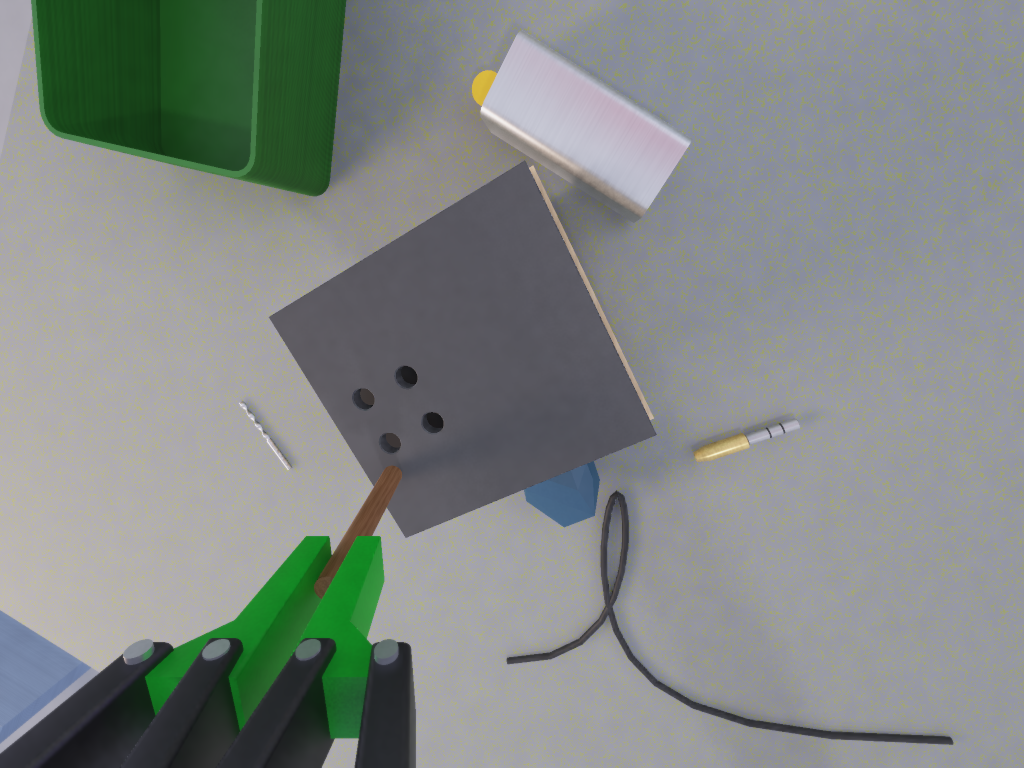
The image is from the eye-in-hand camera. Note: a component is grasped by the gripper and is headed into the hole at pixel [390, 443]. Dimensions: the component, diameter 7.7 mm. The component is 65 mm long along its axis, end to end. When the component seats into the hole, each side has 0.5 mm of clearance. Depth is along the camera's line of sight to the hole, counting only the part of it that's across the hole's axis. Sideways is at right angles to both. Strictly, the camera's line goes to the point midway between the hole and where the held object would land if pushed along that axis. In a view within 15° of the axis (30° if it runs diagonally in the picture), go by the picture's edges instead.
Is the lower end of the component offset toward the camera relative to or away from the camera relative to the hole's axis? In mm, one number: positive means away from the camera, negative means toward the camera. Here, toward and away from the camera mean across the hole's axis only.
9

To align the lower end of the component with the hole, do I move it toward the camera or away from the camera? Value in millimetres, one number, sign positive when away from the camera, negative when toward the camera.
-9

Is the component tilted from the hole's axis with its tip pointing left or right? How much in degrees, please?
Left, 6°

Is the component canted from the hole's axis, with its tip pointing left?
Yes
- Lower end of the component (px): [392, 474]
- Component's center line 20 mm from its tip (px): [378, 499]
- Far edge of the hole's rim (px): [383, 450]
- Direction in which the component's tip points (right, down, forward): [0.00, -0.27, 0.96]
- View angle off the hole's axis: 32°
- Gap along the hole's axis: 2 mm
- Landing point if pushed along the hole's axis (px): [394, 472]
